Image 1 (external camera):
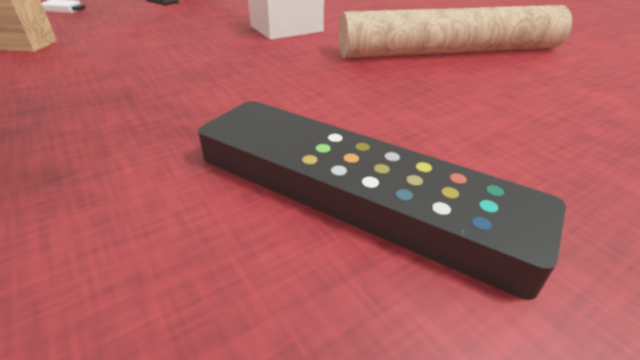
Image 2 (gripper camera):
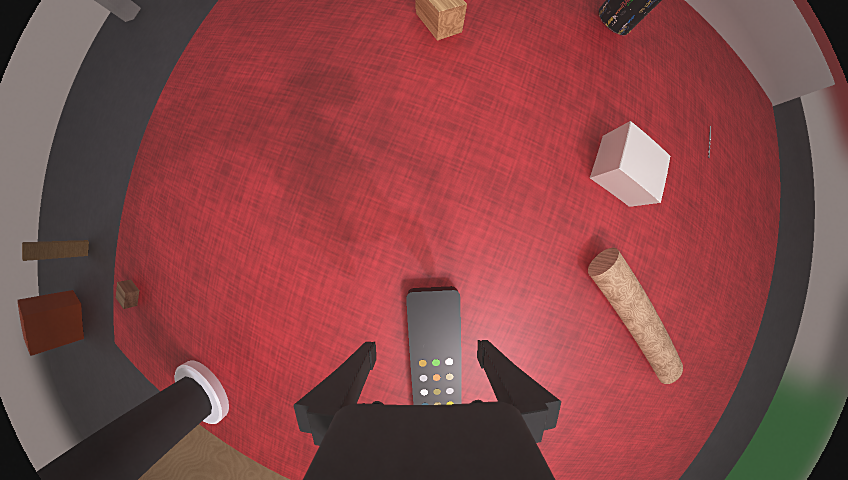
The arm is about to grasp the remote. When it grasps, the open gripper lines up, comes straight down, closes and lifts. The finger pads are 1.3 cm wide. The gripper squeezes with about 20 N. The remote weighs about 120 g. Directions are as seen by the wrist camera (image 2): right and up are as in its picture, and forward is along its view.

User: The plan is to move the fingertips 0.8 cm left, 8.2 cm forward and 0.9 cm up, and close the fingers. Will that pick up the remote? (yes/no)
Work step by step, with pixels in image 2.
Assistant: Open fingertips: [381, 306] and [451, 306]
Their height above the table: 0.6 cm
Way in: a finger hits the remote at [453, 303].
Answer: no
